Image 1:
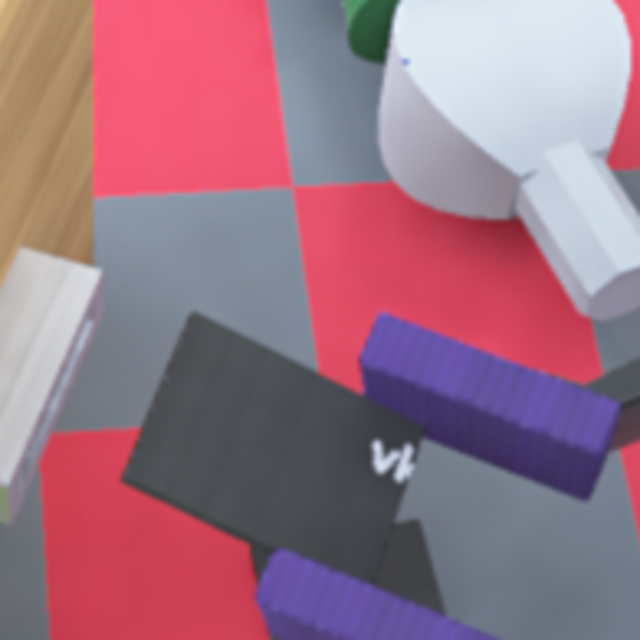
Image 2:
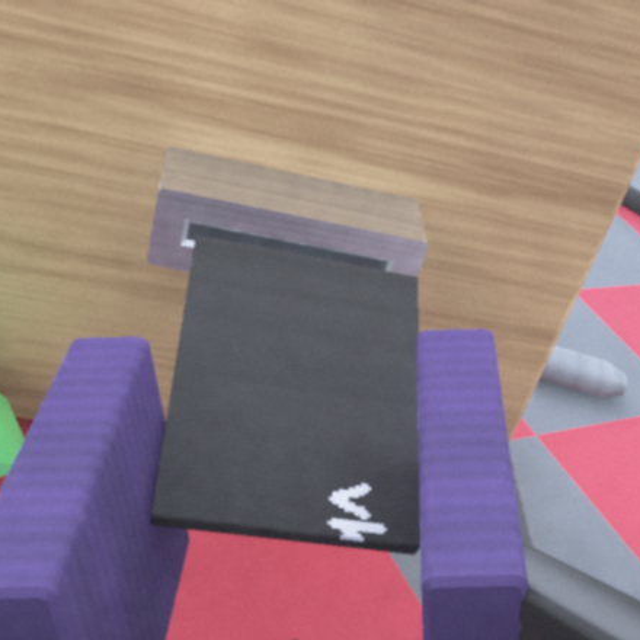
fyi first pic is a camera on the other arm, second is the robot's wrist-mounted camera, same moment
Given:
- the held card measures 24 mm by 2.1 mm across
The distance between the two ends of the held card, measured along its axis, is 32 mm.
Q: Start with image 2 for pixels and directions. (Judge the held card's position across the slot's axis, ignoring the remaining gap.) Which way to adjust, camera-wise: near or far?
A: Far.

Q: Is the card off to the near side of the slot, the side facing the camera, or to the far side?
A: near

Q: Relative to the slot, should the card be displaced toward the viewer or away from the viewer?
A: Away from the viewer

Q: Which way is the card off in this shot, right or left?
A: It's off to the right.

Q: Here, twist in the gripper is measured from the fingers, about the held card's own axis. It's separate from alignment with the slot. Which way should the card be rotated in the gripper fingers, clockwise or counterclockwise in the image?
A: Counterclockwise

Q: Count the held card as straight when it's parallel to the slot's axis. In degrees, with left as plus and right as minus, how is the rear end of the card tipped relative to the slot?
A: +5°

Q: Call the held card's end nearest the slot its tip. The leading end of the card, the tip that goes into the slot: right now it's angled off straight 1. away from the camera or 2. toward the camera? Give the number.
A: 2
